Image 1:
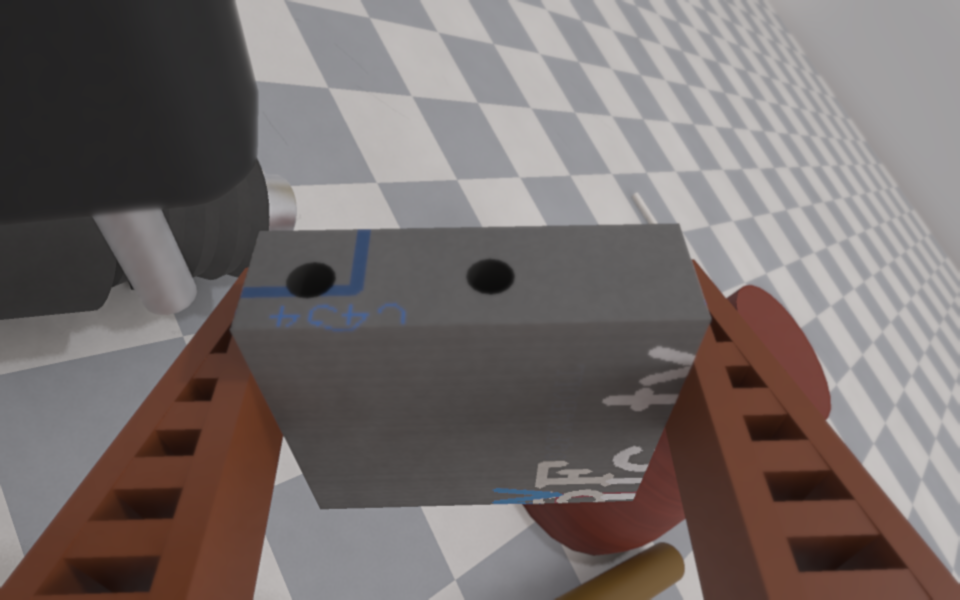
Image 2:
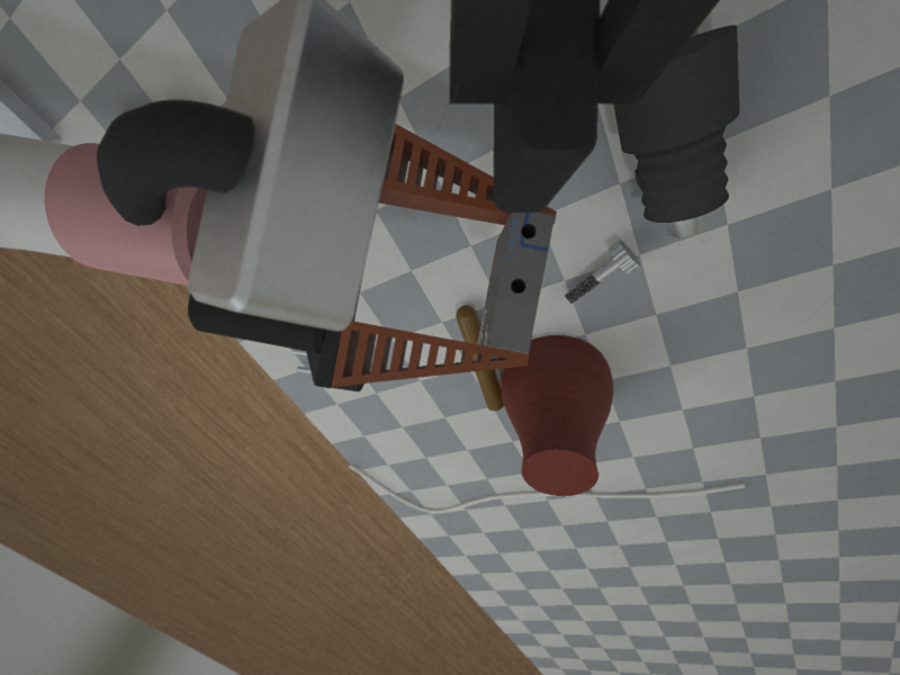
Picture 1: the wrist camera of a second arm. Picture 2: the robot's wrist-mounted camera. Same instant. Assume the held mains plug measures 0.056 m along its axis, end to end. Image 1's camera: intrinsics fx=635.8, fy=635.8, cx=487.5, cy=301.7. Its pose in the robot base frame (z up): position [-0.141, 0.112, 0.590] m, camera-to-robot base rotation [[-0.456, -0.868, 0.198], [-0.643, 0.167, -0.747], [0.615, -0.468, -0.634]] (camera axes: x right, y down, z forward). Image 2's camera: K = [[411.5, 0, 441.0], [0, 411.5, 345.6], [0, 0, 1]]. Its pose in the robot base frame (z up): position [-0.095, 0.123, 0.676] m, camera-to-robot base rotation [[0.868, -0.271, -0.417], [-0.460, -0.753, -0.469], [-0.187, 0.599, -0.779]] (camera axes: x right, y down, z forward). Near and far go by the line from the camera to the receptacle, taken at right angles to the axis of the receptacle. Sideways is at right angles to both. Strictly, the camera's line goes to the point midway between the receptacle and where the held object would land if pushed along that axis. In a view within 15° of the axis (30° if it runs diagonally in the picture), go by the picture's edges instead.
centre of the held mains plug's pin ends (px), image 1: (54, 313)
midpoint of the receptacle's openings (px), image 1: (401, 278)
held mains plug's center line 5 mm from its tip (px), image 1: (24, 274)
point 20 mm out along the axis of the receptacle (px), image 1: (376, 113)
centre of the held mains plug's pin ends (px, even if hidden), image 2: (513, 161)
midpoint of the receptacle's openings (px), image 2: (523, 258)
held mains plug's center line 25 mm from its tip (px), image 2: (527, 124)
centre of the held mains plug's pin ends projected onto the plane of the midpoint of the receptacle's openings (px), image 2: (509, 171)
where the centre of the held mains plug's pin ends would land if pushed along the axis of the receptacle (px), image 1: (95, 364)
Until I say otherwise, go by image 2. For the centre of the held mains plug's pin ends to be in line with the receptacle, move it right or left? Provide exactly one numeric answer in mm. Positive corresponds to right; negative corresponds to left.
19.1
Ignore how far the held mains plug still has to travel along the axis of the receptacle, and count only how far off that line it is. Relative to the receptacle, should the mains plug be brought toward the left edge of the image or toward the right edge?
It should be brought toward the right edge.
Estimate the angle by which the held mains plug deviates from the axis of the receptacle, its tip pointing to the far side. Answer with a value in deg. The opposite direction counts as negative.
3
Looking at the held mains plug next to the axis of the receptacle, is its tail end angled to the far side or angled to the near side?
near side
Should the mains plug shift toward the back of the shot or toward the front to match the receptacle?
Toward the front
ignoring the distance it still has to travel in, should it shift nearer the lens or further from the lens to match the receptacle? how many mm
nearer the lens, 23.2 mm
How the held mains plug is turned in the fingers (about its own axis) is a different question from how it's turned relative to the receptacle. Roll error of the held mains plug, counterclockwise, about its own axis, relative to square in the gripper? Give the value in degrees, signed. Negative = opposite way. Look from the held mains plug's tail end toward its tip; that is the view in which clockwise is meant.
0
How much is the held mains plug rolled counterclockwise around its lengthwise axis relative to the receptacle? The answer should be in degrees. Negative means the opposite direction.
11
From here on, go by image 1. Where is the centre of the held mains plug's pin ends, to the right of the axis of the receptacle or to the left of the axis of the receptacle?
left
